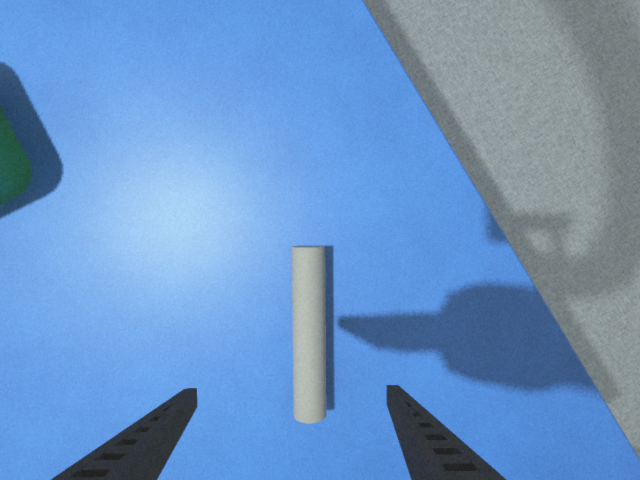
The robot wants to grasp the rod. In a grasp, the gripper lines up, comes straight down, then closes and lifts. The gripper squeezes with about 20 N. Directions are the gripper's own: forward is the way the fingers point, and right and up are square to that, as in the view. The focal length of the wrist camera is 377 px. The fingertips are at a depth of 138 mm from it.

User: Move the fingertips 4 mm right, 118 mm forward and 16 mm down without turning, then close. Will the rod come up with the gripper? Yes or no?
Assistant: No

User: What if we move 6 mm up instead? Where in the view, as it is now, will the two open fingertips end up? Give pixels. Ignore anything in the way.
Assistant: (196, 380) and (386, 377)

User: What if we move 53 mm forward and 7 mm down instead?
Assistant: (231, 360) and (367, 358)

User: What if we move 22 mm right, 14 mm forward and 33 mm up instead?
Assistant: (262, 298) and (435, 296)

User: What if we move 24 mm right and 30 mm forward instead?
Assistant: (273, 364) and (427, 362)
